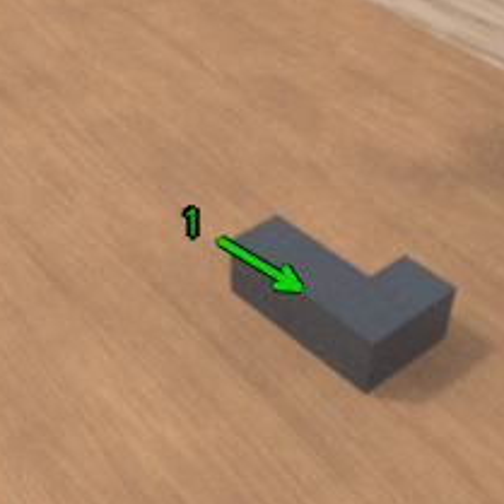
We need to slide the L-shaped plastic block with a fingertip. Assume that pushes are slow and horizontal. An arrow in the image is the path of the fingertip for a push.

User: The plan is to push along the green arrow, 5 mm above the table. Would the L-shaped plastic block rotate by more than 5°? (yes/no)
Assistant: no
